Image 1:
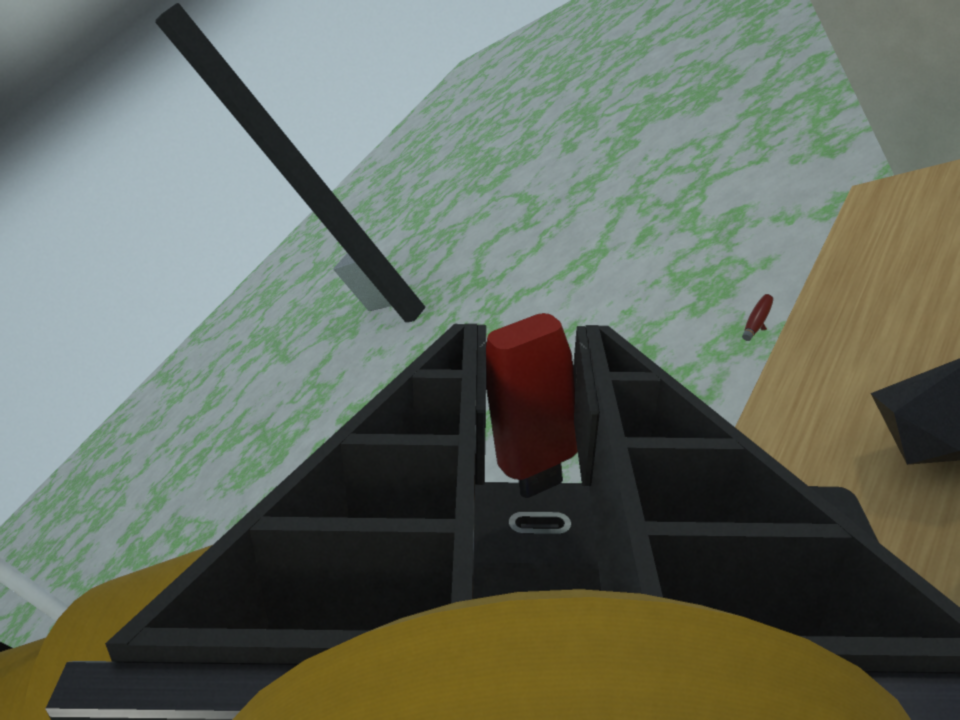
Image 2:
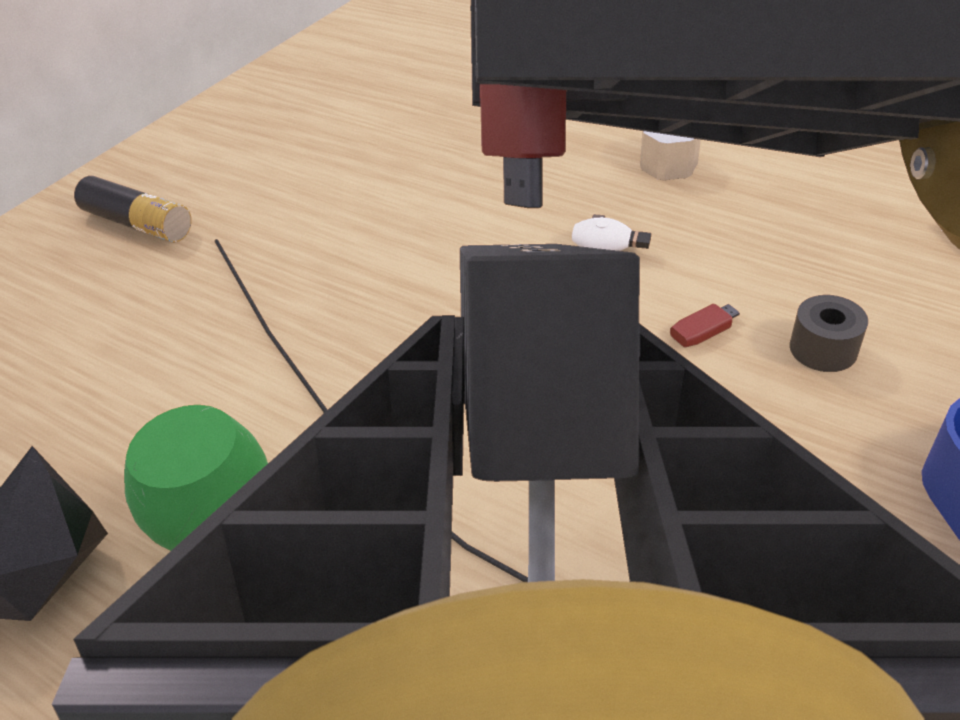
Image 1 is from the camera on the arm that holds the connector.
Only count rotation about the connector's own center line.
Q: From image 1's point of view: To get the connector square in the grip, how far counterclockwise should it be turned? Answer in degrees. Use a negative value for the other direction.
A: -27
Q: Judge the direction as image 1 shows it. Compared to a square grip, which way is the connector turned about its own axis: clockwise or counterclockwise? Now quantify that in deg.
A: counterclockwise, 27°
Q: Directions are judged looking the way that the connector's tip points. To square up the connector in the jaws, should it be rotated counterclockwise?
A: no
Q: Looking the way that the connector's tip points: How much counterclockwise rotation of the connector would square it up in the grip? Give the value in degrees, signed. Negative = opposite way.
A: -27
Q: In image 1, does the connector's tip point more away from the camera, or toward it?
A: away
